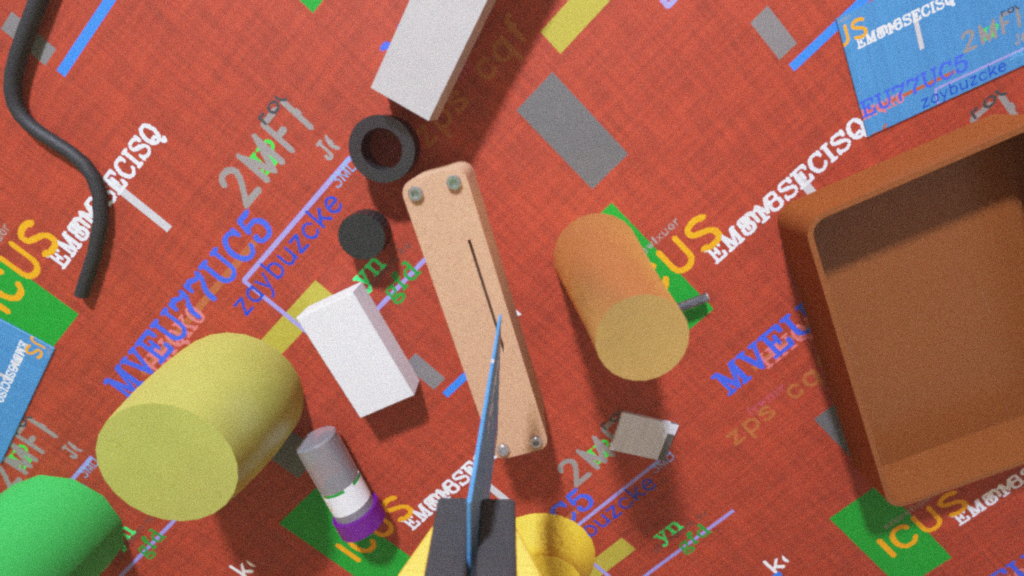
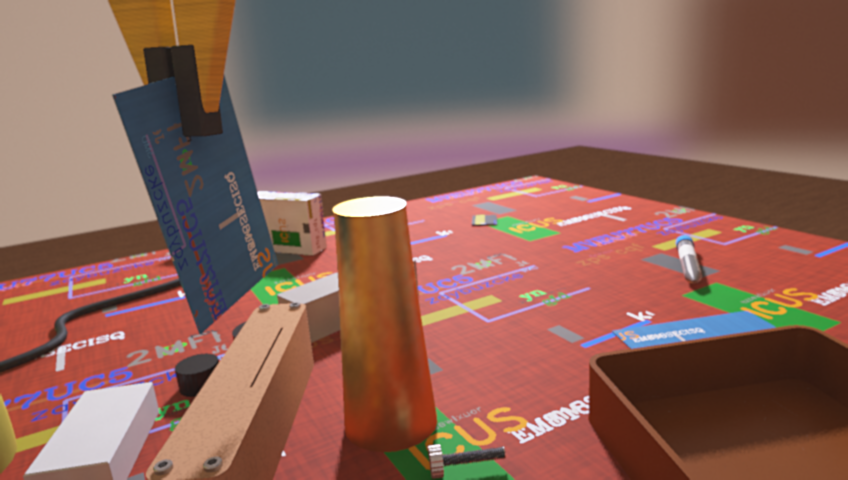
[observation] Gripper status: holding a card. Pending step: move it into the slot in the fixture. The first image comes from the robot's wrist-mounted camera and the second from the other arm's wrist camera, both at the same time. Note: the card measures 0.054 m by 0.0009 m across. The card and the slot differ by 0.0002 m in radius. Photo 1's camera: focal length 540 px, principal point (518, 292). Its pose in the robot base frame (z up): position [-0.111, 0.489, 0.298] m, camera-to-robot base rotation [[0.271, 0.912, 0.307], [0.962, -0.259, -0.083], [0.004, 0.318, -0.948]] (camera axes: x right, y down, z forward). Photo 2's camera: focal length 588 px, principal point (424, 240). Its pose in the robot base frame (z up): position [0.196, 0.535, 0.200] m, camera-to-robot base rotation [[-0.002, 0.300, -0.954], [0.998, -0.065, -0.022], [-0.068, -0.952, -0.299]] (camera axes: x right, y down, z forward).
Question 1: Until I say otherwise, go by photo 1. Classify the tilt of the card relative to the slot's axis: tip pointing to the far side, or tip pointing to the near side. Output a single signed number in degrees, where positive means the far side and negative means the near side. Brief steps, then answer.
Tip at (498, 376)
50 mm back along its center line: (484, 472)
If it were straight, that would be at (492, 455)
The difference has a component of 19.2 px to the far side
At about 2.86 px/mm, that's 19.2 / 2.86 = 6.7 mm
Its back end leans asin(6.7 / 50) = 8° that way, so its tip points to the near side
Answer: -8
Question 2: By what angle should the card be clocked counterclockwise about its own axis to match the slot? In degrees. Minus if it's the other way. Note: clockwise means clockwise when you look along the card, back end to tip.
18
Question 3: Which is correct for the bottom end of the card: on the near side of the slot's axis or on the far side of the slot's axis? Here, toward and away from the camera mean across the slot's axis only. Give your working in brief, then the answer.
Photo 1: tip at (498, 376), slot at (487, 298)
Photo 2: tip at (242, 296), slot at (268, 354)
Let g be the gap along the axis, d the offset away from photo 1's camera, and s the offset to the right in photo 1
s ≈ 7.7 mm
In photo 1 it looks 28.7 mm out along the axis: 0.33 g + 0.94 d - 0.05 s = 28.7
In photo 2 it looks 24.5 mm out along the axis: 0.9 g - 0.34 d - 0.29 s = 24.5
Solving: g = 36.5 mm, d = 18.1 mm
Answer: far side
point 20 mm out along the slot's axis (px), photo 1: (485, 314)
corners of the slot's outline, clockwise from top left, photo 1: (468, 242), (471, 241), (505, 351), (503, 351)
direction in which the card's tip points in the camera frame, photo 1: [0.05, -0.44, 0.90]
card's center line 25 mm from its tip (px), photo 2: (224, 239)
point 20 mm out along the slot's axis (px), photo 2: (261, 313)
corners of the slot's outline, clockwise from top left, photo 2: (280, 328), (282, 328), (253, 385), (249, 386)
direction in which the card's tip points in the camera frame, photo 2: [0.15, 0.90, 0.40]
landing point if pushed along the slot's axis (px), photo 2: (256, 377)
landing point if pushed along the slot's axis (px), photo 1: (501, 338)
